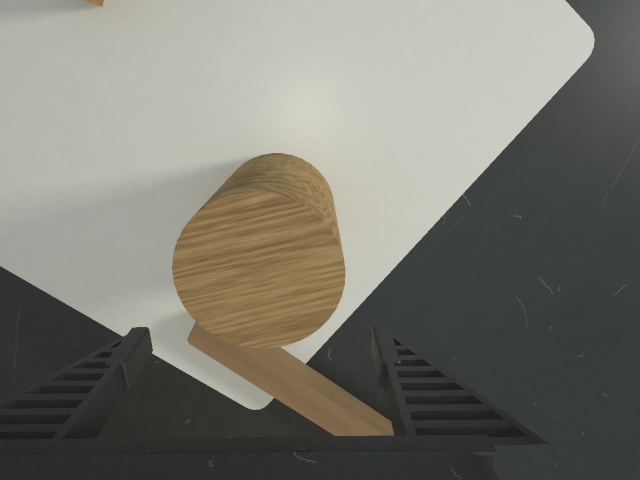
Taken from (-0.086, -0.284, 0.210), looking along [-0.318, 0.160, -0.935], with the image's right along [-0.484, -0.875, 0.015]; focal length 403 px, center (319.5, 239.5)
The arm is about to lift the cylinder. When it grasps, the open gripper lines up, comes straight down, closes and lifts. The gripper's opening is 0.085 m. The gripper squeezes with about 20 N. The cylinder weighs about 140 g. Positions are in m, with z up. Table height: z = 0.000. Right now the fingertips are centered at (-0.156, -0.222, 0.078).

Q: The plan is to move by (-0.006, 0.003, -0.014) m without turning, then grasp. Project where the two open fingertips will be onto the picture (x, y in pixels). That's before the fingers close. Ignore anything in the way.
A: (166, 334) and (366, 332)

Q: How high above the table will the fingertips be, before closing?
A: 0.064 m

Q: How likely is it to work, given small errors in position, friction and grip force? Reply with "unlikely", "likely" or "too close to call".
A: unlikely

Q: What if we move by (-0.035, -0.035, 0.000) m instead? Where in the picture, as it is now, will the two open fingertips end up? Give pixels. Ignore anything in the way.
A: (277, 366) and (488, 365)

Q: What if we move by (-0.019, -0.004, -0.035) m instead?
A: (211, 322) and (387, 320)

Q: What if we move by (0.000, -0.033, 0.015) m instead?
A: (212, 324) and (463, 323)

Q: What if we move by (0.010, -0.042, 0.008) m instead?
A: (223, 279) and (470, 278)
